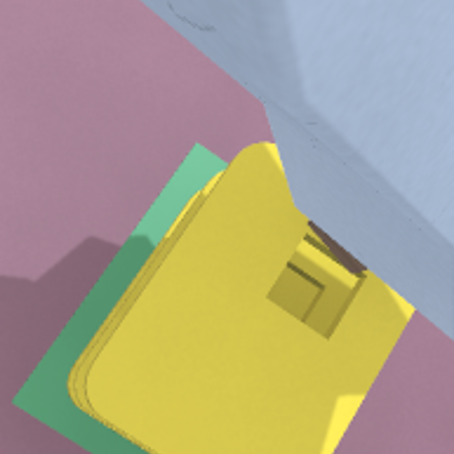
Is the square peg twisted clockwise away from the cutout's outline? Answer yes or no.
Yes
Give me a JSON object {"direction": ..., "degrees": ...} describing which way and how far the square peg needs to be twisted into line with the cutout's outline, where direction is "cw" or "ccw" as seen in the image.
{"direction": "ccw", "degrees": 14}
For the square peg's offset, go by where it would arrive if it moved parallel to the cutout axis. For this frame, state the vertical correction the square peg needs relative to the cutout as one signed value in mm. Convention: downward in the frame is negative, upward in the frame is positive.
-6.5 mm
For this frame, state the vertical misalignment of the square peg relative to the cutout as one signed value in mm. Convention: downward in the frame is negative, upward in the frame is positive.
+6.5 mm
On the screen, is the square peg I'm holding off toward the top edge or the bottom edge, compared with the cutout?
top
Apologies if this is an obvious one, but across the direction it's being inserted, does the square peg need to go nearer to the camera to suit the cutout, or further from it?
nearer
